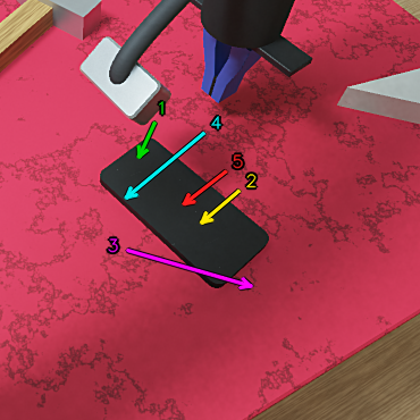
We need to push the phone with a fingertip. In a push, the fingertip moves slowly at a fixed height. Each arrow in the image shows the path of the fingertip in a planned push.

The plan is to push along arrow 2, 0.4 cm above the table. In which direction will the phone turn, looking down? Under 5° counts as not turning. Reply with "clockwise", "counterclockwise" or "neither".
clockwise
